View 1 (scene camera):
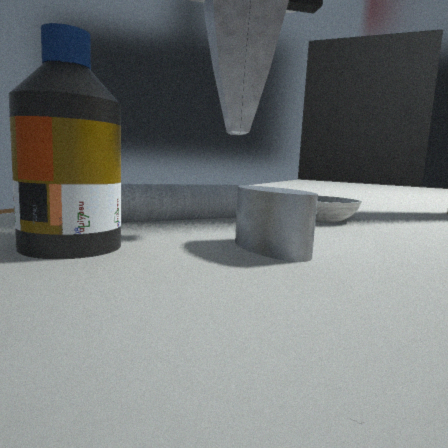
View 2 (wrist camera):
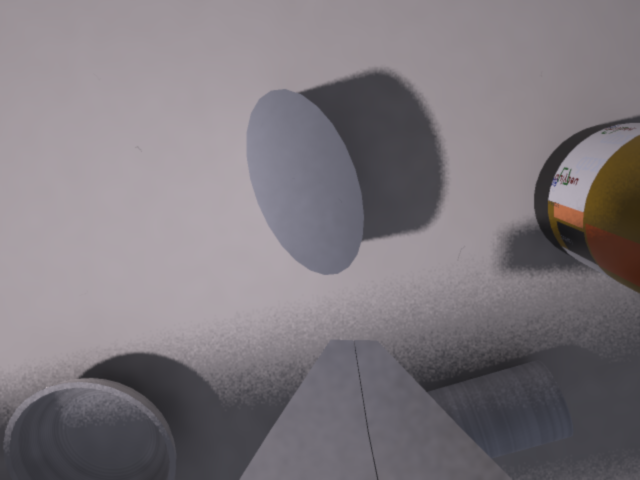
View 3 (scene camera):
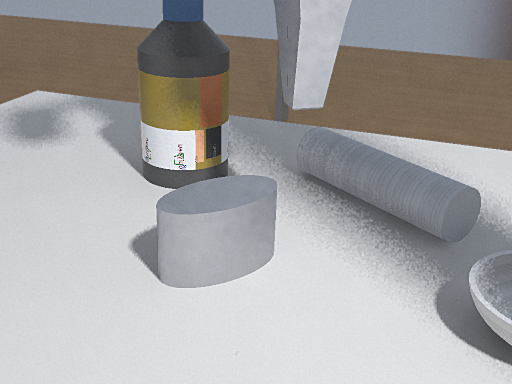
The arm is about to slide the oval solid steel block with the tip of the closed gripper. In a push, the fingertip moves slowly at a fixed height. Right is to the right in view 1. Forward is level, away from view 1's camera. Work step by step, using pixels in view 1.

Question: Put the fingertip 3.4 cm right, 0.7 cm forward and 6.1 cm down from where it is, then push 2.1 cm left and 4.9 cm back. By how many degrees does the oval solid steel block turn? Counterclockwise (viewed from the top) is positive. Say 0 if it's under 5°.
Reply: Center of mass: [272, 219]
Path: [273, 208] to [252, 215]
Looking along the push, its line passes 1.5 cm right of the center of mass.
Pushing on the right turns it counterclockwise.
Answer: 44
